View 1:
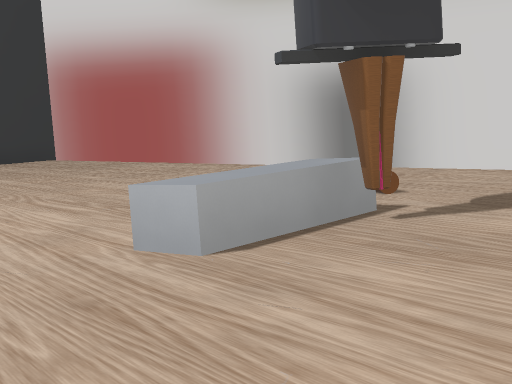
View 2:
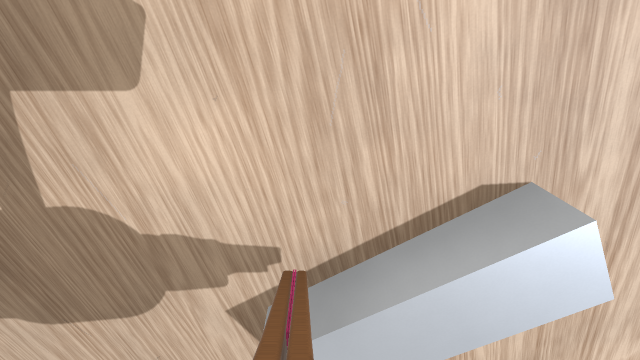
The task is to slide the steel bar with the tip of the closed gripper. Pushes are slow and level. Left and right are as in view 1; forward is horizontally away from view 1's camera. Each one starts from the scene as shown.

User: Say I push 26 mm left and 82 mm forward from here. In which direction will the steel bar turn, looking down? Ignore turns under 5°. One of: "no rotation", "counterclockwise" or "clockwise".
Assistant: counterclockwise

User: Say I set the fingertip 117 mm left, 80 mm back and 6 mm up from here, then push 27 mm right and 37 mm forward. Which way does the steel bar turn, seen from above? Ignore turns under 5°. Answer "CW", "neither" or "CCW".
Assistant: neither

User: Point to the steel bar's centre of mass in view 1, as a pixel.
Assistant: (266, 198)
